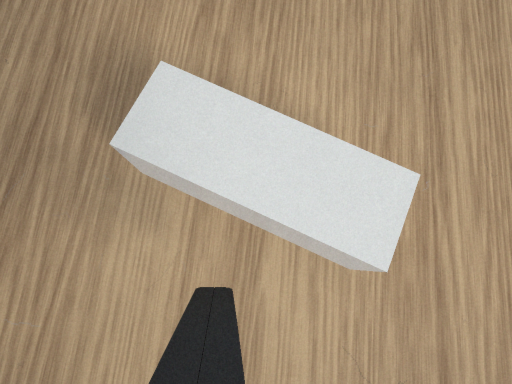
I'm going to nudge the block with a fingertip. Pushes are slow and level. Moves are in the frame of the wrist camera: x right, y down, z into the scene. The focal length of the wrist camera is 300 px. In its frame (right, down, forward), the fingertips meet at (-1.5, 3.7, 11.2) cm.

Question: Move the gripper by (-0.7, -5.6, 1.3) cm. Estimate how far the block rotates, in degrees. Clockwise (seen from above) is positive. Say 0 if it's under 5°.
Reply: 19

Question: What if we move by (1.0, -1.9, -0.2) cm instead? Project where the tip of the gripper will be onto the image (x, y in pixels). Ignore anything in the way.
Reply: (241, 242)

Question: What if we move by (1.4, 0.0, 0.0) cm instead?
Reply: (251, 291)

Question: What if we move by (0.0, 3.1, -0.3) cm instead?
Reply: (213, 378)
